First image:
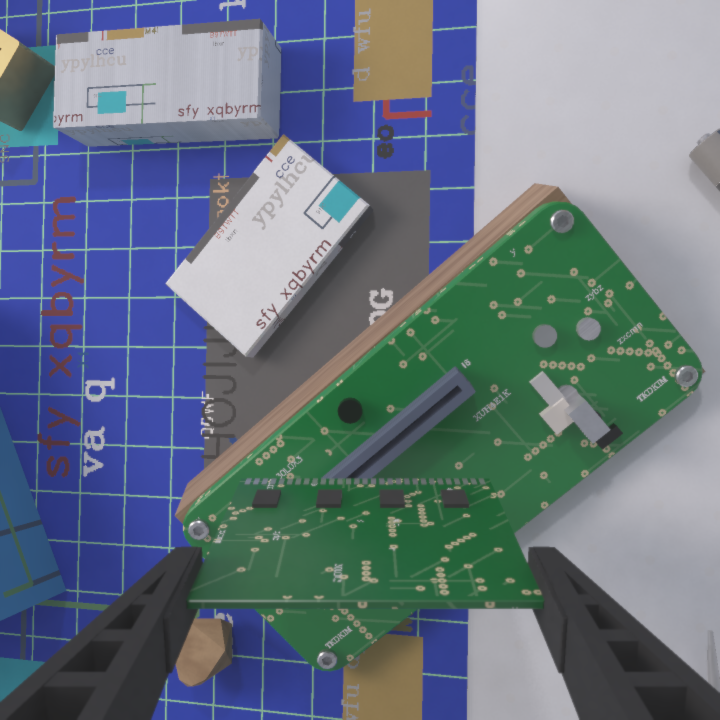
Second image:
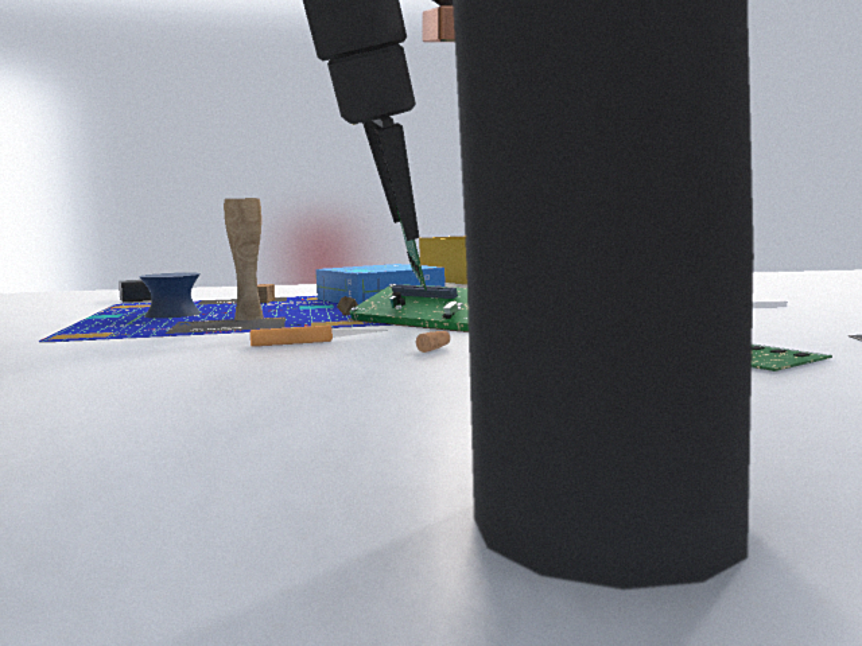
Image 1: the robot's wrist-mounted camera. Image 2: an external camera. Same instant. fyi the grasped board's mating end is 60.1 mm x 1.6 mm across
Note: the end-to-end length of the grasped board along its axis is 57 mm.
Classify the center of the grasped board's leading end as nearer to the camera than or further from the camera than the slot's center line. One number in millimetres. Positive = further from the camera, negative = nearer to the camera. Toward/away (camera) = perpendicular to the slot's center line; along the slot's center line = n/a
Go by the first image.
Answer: 2

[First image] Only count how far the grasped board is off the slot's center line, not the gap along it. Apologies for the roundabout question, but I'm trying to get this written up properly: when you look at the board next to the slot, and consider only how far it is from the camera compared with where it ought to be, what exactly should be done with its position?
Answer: Move it closer to the camera

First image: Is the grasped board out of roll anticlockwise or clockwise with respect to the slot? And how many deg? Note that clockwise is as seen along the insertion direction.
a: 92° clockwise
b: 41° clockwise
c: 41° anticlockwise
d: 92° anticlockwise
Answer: b

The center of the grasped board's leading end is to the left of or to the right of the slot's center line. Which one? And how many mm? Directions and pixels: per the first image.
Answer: Left, 1 mm

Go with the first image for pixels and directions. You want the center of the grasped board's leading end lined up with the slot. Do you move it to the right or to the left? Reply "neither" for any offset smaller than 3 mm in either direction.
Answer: neither
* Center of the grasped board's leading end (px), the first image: (365, 481)
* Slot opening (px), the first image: (367, 464)
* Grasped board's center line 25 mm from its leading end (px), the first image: (365, 524)
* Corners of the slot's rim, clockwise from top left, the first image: (278, 533), (455, 386), (460, 392), (284, 538)
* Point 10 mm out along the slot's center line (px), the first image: (368, 478)
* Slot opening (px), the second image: (422, 287)
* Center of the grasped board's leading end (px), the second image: (418, 279)
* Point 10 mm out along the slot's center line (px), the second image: (420, 276)
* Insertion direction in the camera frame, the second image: [0.21, 0.90, 0.37]
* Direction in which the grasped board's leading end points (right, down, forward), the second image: [0.21, 0.90, 0.37]
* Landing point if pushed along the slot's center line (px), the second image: (420, 287)
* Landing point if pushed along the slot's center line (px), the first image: (365, 470)

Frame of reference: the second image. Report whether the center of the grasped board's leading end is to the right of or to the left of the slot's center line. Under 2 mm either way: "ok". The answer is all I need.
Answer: ok

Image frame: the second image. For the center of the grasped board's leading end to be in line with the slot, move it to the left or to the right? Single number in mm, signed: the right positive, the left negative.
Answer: 2
